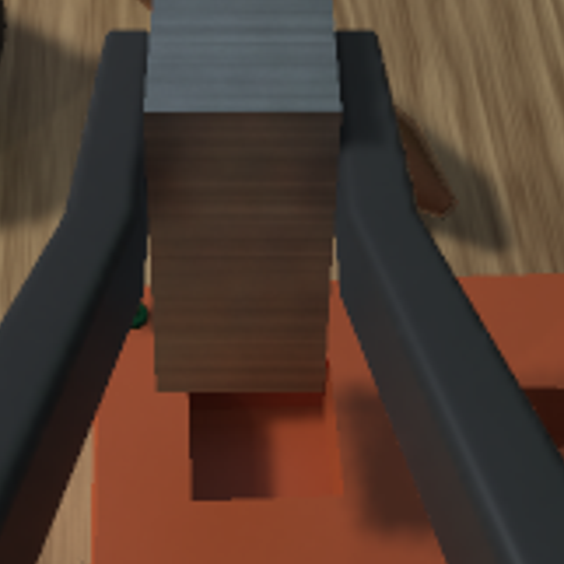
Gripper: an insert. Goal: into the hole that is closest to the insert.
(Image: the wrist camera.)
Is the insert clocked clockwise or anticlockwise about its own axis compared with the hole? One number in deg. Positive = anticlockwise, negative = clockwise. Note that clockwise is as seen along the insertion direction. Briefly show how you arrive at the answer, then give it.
Across its tip, its midline runs from (159, 326) to (320, 326)
Matched to the hole, that would run from (159, 329) to (320, 323)
So it's rolled about 3° clockwise
=> -3

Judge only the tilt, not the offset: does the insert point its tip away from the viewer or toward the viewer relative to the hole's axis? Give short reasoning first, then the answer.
Tip at (240, 326)
30 mm back along its center line: (241, 146)
If it were straight, that would be at (246, 176)
The difference has a component of 32.3 px away from the viewer
At about 7.29 px/mm, that's 32.3 / 7.29 = 4.4 mm
Its rear end leans asin(4.4 / 30) = 8° that way, so its tip points toward the viewer
=> Toward

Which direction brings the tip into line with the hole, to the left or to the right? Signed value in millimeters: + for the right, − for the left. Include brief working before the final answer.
Tip at (240, 326), hole at (263, 427)
Gap along the axis ≈ 25.8 mm
Pushed straight in, it lands at (235, 429)
Its miss has a component of 27.2 px to the left
Scale that way ≈ 7.41 px/mm
Offset = 27.2 / 7.41 = 3.7 mm
=> 3.7

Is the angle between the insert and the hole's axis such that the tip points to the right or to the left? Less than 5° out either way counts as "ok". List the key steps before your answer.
Tip at (240, 326)
30 mm back along its center line: (241, 146)
If it were straight, that would be at (246, 176)
The difference has a component of 7.0 px to the left
At about 9.15 px/mm, that's 7.0 / 9.15 = 0.8 mm
Its rear end leans asin(0.8 / 30) = 2° that way, so its tip points to the right
=> ok
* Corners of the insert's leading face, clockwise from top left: (163, 265), (317, 266), (324, 393), (155, 392)
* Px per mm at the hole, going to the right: 7.4
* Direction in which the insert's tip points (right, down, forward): [-0.01, 0.81, 0.59]
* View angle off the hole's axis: 28°
